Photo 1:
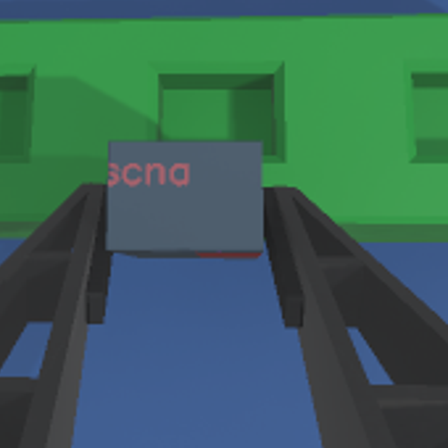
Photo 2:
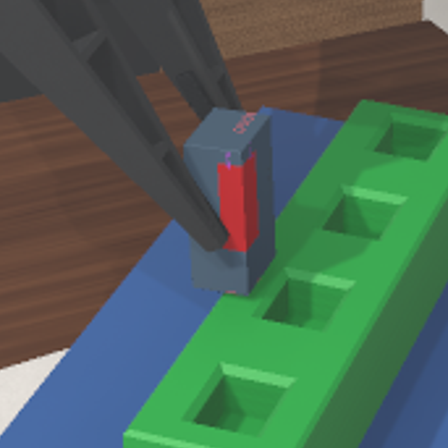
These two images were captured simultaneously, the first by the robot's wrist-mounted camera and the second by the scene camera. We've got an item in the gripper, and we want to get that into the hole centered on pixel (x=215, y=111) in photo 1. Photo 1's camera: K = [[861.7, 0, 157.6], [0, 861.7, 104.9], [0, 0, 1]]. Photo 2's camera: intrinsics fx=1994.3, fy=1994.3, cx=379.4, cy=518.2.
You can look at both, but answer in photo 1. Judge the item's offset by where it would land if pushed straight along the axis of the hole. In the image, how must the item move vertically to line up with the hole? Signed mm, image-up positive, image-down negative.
+20 mm
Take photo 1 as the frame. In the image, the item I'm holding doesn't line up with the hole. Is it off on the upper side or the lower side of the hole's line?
lower
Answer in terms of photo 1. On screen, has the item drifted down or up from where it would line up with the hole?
Down
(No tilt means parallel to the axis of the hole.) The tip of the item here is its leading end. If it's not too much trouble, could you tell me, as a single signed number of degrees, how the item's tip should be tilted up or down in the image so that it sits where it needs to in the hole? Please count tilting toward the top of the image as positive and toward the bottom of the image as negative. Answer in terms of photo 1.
-3.3°
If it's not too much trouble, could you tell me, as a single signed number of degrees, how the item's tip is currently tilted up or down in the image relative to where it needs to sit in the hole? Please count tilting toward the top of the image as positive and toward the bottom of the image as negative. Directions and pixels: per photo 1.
+3.3°
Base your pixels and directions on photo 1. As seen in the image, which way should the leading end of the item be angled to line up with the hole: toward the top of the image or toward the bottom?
bottom
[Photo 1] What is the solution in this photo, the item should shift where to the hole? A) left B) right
B
